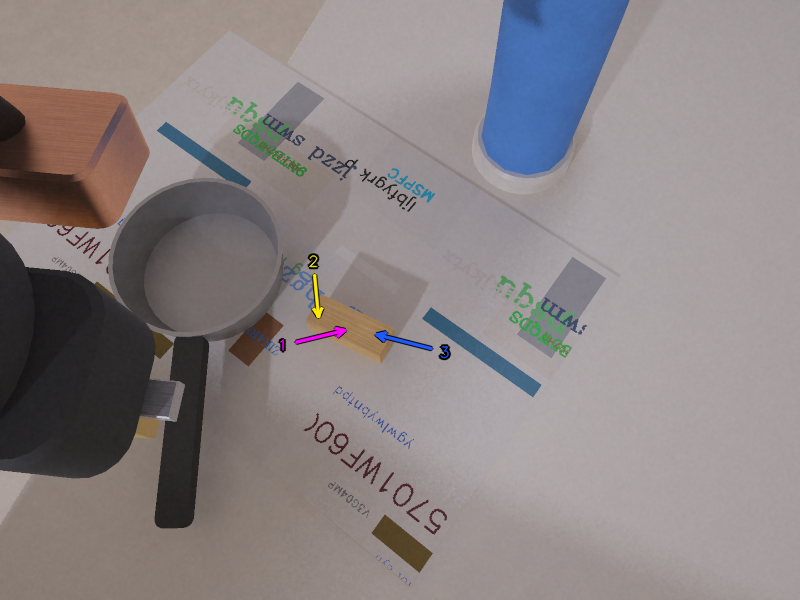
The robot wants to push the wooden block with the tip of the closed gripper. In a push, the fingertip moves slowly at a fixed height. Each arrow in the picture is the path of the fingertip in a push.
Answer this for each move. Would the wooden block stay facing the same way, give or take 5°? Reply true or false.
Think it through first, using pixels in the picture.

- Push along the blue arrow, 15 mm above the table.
Center of mass: (351, 329)
Path: (431, 348) to (377, 334)
The line of the push goes through the center of mass.
That leaves almost no lever to turn it.
Answer: true
